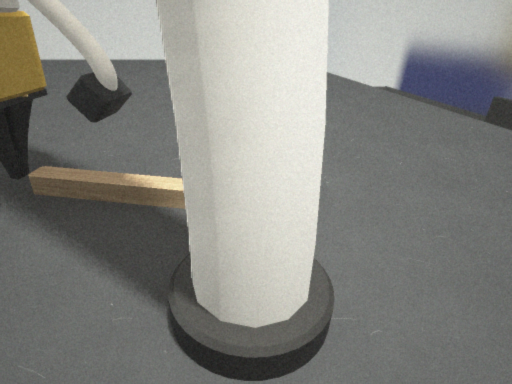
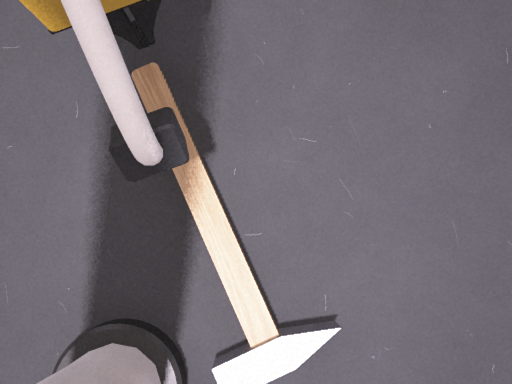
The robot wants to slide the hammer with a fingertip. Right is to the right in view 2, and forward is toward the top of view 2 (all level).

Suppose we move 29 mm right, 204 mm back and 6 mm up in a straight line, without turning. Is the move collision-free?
No.
